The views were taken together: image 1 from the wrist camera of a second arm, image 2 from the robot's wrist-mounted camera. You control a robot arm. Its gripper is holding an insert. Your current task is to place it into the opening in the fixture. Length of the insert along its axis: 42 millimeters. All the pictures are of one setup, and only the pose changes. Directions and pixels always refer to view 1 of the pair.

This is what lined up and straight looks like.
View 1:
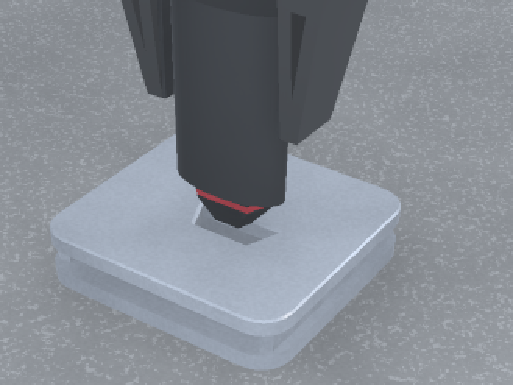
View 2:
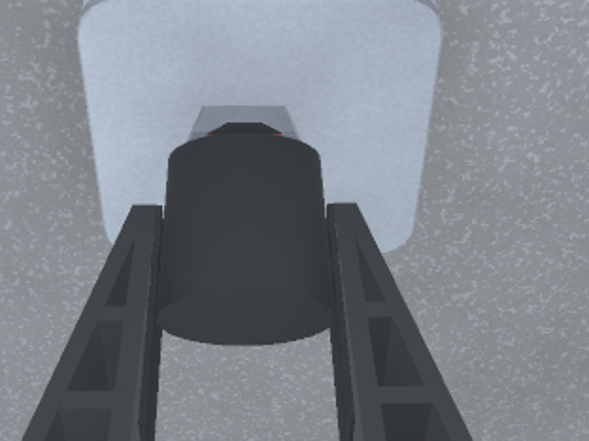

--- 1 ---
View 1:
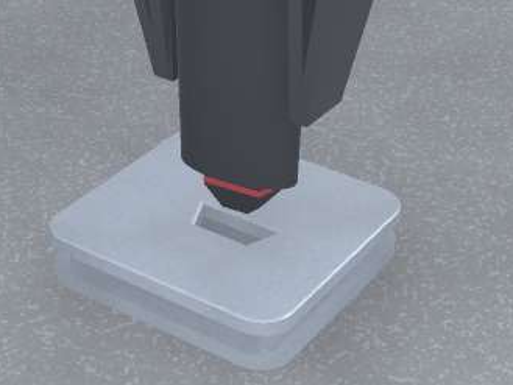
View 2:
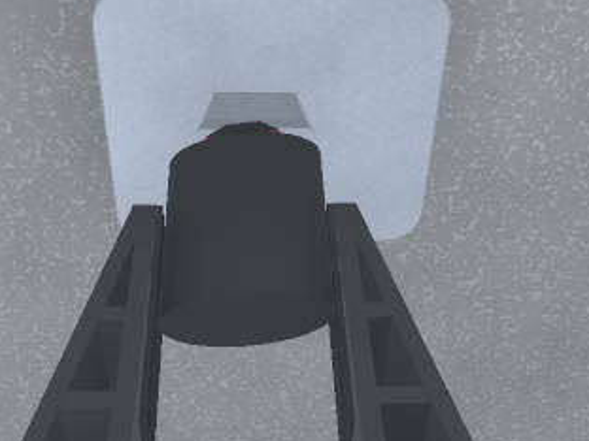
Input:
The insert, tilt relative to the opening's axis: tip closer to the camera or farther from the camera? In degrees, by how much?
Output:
0°
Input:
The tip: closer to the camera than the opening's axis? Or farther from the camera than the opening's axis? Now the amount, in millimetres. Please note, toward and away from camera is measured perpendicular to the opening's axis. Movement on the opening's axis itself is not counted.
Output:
Closer, 1.1 mm
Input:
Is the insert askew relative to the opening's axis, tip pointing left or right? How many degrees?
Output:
0°
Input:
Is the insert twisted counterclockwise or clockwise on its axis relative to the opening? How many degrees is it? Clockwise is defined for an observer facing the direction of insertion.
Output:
Counterclockwise, 7°
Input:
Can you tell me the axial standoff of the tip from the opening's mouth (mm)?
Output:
4.5 mm
